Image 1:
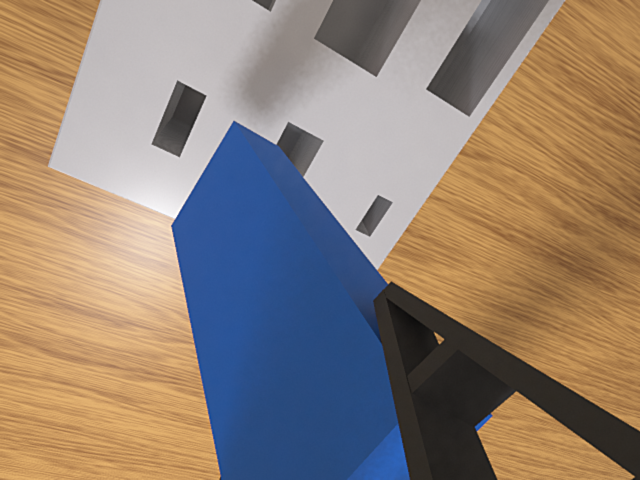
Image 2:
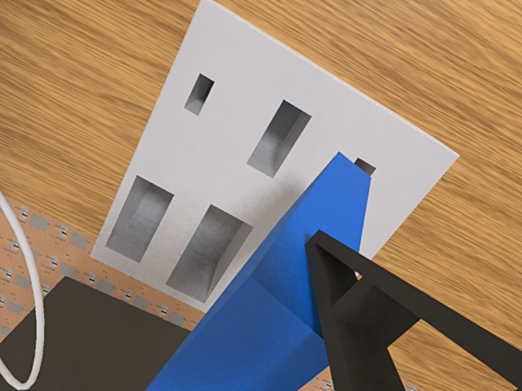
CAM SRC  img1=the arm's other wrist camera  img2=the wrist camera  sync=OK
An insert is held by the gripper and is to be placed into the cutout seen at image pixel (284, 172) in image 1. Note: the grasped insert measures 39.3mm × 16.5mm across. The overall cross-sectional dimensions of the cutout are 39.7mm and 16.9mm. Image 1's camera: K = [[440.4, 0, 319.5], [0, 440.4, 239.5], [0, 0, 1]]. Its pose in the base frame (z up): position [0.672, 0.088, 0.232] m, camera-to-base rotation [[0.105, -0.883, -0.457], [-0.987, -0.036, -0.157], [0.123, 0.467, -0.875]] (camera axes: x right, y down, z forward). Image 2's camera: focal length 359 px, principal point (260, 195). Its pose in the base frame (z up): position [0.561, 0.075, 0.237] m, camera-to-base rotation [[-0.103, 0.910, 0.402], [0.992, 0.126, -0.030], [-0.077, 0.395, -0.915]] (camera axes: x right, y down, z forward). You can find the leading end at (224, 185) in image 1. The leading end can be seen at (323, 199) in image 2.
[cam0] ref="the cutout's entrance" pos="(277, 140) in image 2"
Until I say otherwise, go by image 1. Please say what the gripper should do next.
Tilt the insert's rear end 14° to the left and 5° nearer to the camera, pivoting on its leading end. Turn it 6° anticlockwise, as seen from its rear end. Move the insert 21.5 mm to the right and 11.2 mm further from the camera. Then slide it straight in.
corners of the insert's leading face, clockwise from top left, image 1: (233, 120), (278, 145), (216, 242), (170, 225)
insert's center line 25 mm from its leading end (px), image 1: (242, 225)
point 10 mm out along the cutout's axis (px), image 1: (285, 180)
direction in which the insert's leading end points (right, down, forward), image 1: [-0.36, -0.53, 0.77]
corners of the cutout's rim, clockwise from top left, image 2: (283, 99), (312, 116), (272, 178), (246, 163)
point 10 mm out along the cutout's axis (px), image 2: (277, 145)
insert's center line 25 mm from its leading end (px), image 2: (312, 219)
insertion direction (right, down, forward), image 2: [0.08, -0.40, 0.92]
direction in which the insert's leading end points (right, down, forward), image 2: [0.32, -0.28, 0.91]
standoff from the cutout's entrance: 46.4 mm
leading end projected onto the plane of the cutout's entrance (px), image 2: (316, 164)
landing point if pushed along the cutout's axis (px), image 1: (232, 145)
